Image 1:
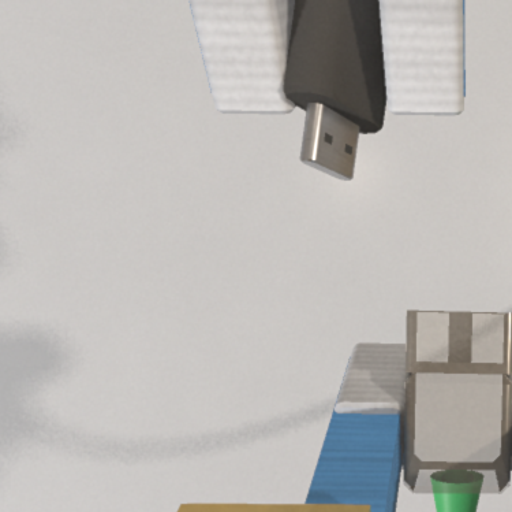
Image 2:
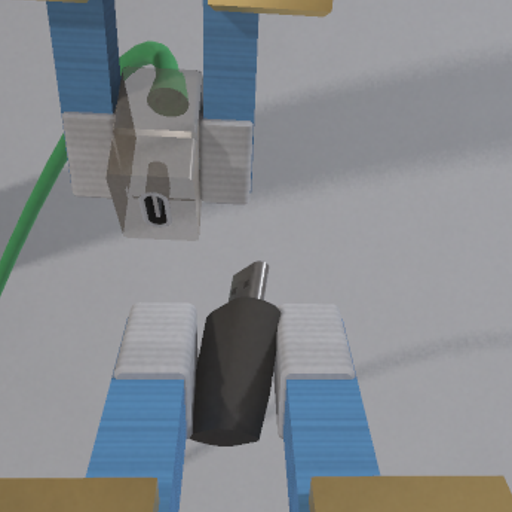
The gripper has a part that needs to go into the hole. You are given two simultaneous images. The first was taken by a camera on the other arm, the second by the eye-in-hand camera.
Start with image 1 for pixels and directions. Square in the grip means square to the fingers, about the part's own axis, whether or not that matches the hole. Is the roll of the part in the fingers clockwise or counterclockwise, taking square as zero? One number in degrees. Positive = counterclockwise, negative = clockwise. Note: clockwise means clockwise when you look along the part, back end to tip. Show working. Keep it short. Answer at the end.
Across its tip, its midline runs from [319, 171] to [335, 171]
Square in the fingers, that would run from [317, 169] to [337, 172]
So it's rolled about 29° clockwise
Answer: -29
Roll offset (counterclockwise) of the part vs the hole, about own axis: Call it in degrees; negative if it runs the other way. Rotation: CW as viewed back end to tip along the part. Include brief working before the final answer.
Across its tip, its midline runs from [319, 171] to [335, 171]
Matched to the hole, that would run from [317, 169] to [337, 172]
So it's rolled about 30° clockwise
Answer: -30
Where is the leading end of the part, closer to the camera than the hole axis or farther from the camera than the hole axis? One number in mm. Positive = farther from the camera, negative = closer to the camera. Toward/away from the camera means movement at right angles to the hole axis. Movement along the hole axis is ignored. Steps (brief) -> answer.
Image 1: tip at [327, 171], hole at [460, 312]
Image 2: tip at [250, 270], hole at [155, 210]
Let g be the gap along the axis, d the offset away from image 1's camera, and s the offset to the right in image 1
s ≈ -17.9 mm
In image 1 it looks 16.9 mm out along the axis: 1.0 g - 0.01 d = 16.9
In image 2 it looks 6.8 mm out along the axis: 0.85 g + 0.51 d + 0.14 s = 6.8
Solving: g = 16.8 mm, d = -9.8 mm
Answer: -9.8
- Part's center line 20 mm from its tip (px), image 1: [349, 9]
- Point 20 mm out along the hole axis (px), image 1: [464, 172]
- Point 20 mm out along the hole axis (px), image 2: [143, 316]
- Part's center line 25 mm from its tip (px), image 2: [222, 437]
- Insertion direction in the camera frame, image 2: [0.02, -0.91, 0.41]
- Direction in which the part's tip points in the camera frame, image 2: [0.14, -0.91, 0.39]
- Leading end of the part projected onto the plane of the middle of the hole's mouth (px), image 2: [254, 176]
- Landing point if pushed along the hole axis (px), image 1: [325, 307]
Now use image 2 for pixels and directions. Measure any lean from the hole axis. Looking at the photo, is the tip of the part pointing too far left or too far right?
It's pointing too far right.
